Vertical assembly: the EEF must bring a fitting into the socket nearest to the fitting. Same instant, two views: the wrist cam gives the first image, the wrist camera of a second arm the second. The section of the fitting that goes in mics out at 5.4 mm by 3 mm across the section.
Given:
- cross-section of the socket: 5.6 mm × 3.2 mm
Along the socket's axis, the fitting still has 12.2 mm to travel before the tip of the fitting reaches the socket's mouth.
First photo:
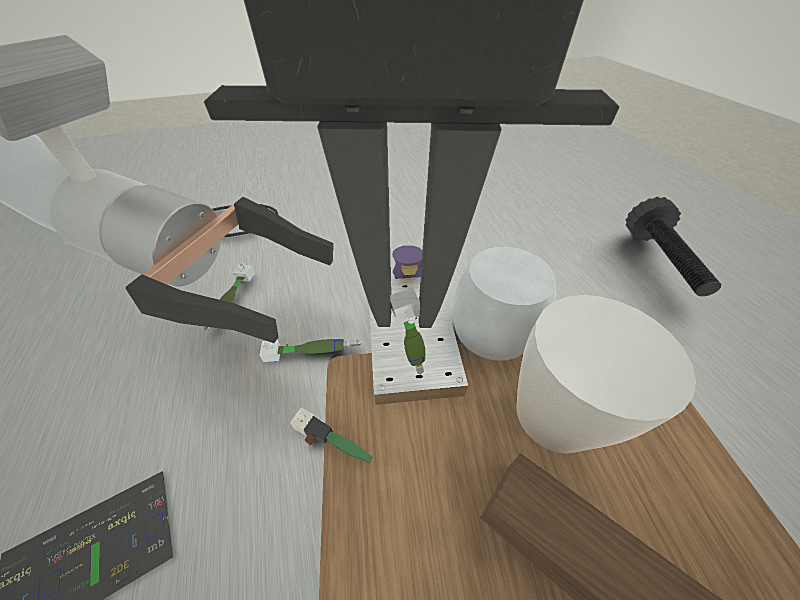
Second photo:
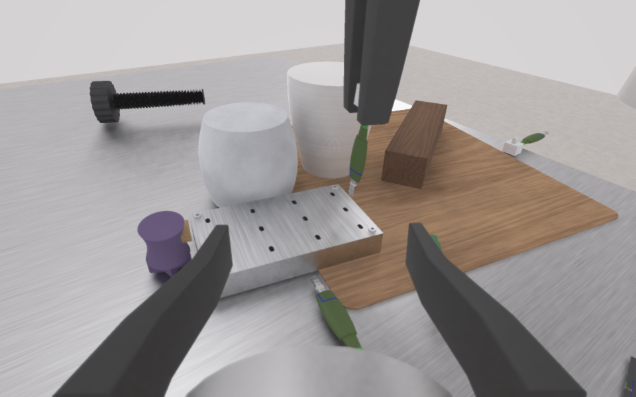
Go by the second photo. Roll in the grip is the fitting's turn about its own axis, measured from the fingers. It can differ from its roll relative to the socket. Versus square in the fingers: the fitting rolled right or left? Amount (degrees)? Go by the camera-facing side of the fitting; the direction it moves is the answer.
Unclear from this view: probably between 3° left and 31° right. I'd look again from closer, or from another side.
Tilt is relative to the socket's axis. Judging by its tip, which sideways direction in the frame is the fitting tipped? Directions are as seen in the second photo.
Left
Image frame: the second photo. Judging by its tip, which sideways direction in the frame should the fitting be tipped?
Right
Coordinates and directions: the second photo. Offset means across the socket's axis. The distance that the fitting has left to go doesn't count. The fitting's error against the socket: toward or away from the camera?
Away
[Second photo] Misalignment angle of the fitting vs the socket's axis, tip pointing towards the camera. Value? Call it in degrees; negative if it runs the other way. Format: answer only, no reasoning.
-8
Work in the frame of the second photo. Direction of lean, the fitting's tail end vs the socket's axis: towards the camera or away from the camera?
Towards
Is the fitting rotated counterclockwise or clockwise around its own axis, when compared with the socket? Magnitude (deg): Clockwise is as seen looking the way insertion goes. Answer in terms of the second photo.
Hard to tell from this view: somewhere between 6° clockwise and 28° counterclockwise. A closer look or another angle would help.
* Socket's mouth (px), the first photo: [419, 376]
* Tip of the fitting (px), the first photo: [420, 372]
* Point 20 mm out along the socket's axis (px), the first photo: [420, 362]
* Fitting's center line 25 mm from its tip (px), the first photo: [416, 355]
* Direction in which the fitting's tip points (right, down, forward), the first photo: [0.16, 0.65, 0.75]
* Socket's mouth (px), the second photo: [345, 209]
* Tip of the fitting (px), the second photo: [351, 194]
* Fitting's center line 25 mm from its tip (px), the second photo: [356, 167]
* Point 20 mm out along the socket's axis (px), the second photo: [347, 186]
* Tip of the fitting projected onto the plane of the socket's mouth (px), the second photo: [349, 208]
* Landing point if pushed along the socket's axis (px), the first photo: [419, 381]
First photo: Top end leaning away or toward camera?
toward
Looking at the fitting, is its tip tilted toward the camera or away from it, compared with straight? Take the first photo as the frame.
away
